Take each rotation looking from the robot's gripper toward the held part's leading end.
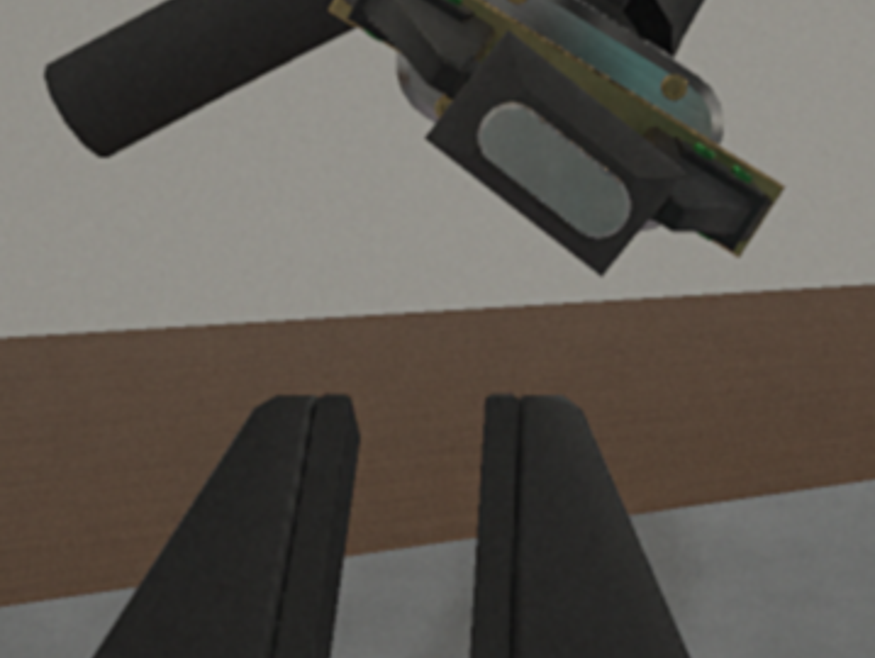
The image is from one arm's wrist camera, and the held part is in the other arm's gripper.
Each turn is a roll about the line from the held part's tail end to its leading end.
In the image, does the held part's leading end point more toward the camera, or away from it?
Toward
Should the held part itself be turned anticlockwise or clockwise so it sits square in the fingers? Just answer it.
Clockwise
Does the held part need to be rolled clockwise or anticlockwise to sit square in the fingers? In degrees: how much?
7° clockwise
